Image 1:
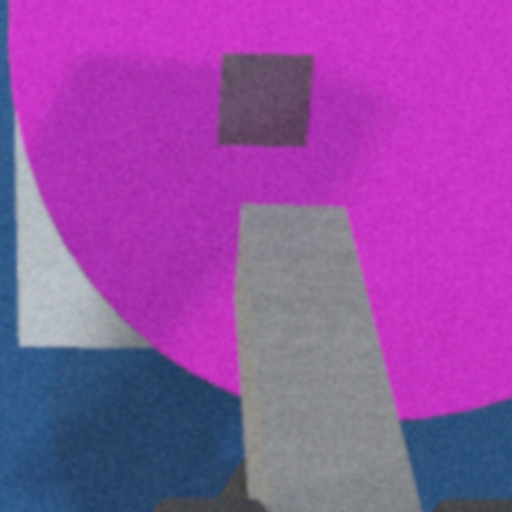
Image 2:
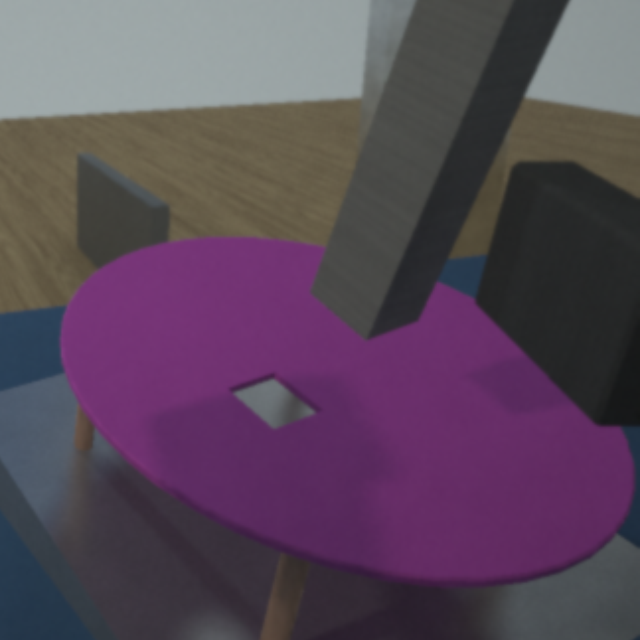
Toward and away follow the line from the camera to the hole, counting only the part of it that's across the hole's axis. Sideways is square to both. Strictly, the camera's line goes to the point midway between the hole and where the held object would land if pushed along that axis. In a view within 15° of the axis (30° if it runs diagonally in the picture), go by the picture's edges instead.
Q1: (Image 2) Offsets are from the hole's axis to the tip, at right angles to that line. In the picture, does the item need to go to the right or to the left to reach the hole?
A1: It needs to go to the left.
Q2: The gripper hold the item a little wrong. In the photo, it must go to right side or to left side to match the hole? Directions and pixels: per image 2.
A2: Left side
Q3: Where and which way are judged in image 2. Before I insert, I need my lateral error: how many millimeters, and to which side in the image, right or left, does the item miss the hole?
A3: 11.6 mm, right
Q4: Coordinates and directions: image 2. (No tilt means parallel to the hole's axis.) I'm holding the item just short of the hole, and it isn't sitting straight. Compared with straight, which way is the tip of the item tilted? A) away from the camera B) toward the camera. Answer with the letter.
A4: A
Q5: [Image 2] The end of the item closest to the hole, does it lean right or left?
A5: It leans left.
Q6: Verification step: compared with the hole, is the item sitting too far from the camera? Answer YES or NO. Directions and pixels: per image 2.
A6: NO
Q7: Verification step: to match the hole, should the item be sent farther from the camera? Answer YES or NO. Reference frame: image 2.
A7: YES
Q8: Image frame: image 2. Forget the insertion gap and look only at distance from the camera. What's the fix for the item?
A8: Move it away from the camera.
